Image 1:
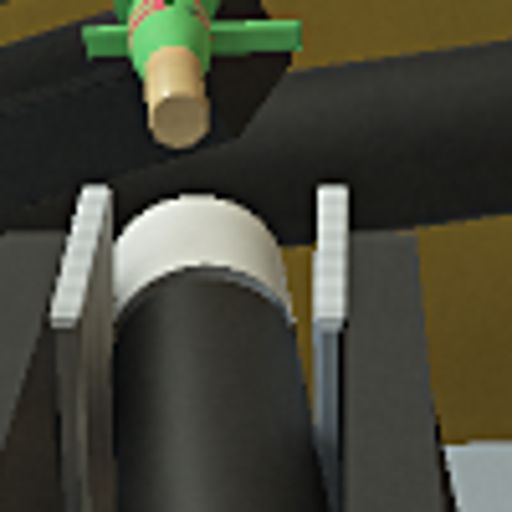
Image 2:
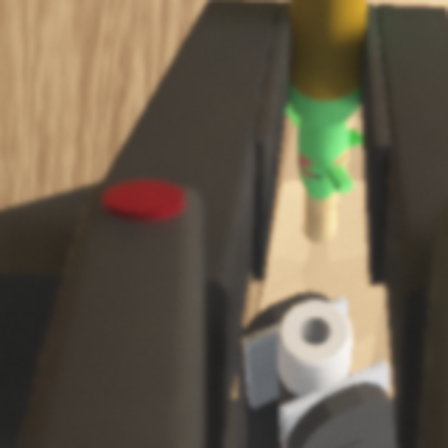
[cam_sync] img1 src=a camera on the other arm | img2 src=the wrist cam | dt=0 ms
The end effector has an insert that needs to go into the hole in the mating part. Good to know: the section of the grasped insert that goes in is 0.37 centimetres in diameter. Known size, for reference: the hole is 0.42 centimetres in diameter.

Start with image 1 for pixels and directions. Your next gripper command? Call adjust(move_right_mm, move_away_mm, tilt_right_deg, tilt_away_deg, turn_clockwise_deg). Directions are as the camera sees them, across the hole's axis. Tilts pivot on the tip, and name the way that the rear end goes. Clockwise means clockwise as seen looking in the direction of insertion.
adjust(0.0, 0.0, 0, 0, 0)
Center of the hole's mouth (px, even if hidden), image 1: [195, 274]
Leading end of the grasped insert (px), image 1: [178, 120]
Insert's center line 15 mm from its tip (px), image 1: [170, 40]
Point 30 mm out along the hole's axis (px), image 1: [174, 79]
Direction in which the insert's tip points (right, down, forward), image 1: [0.11, 0.40, -0.91]
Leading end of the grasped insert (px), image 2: [319, 231]
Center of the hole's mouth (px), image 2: [315, 331]
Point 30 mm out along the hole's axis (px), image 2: [320, 193]
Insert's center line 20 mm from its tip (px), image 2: [323, 123]
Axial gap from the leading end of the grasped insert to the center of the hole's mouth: 2.26 cm
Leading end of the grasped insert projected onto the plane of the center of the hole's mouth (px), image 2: [315, 331]
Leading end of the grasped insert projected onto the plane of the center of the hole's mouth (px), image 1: [195, 274]
